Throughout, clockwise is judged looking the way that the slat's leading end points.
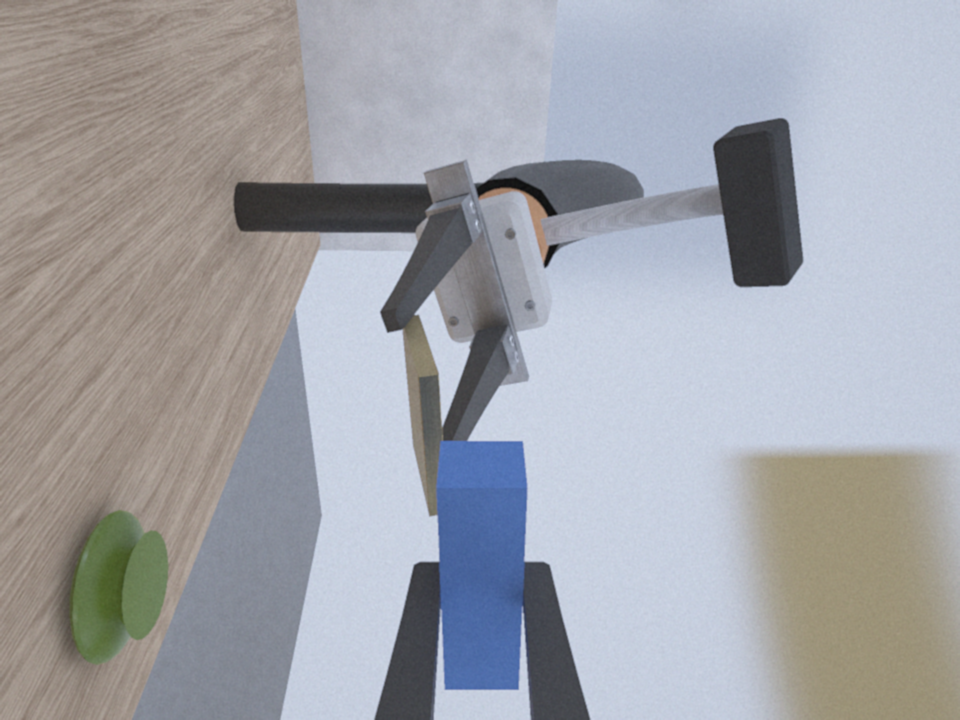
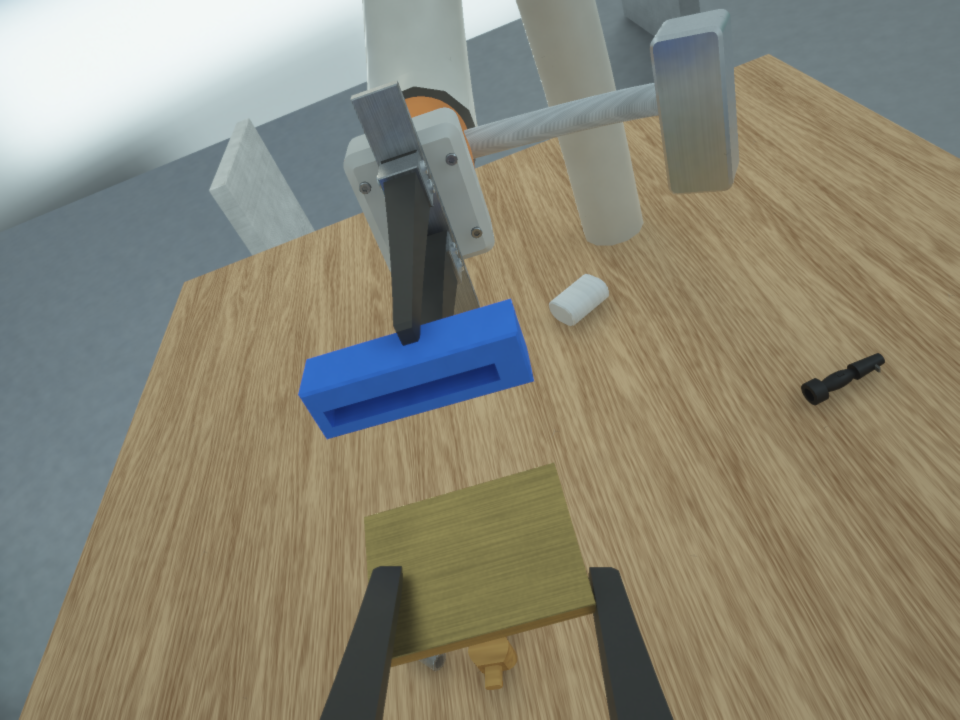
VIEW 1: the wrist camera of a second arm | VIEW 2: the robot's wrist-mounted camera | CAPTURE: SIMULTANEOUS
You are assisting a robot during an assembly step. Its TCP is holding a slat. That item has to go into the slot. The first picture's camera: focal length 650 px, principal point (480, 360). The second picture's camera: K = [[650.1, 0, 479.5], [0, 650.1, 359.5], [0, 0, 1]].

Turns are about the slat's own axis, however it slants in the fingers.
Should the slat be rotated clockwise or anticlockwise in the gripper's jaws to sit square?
clockwise
